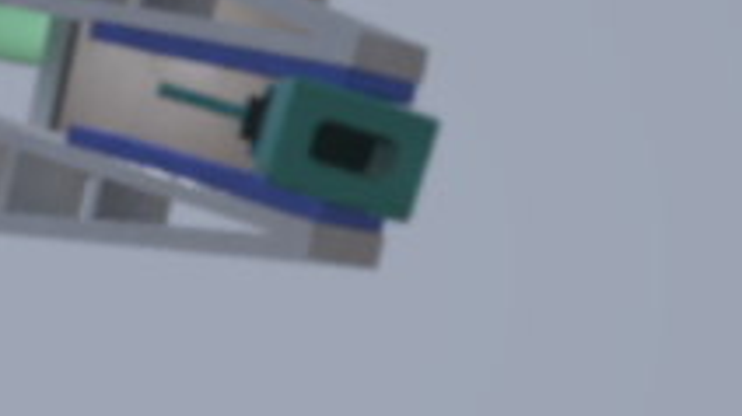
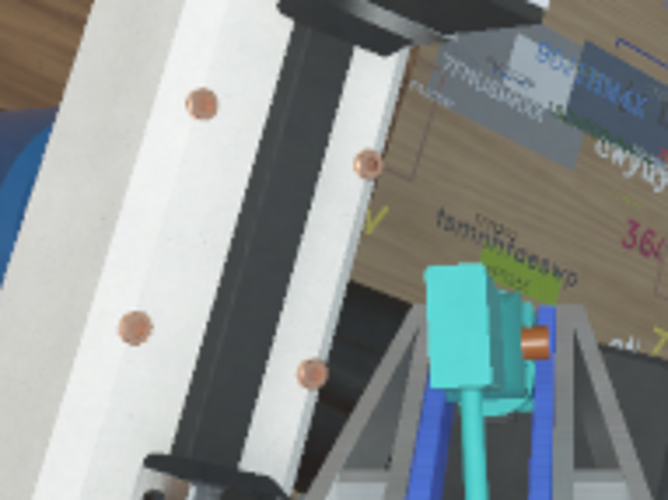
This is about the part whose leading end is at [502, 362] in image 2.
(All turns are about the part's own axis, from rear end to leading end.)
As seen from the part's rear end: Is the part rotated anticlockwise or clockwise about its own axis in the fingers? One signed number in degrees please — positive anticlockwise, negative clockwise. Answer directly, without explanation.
4

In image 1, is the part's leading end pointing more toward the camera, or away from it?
toward
